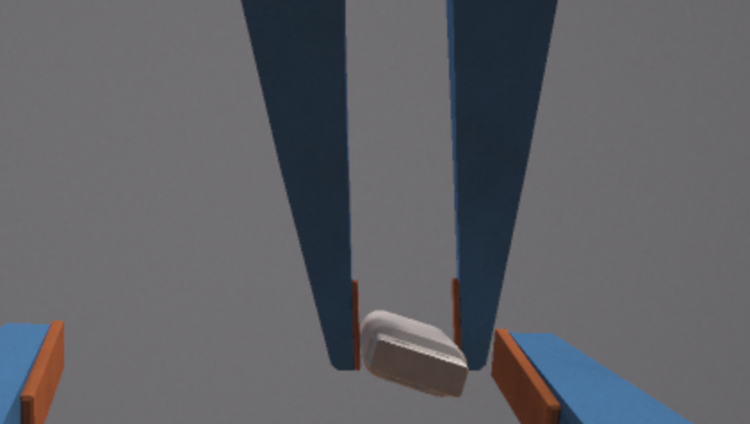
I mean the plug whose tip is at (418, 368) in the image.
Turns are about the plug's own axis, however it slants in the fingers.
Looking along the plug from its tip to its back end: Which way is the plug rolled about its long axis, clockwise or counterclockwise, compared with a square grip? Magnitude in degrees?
18° clockwise

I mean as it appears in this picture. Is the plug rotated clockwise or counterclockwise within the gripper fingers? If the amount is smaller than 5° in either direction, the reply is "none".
clockwise
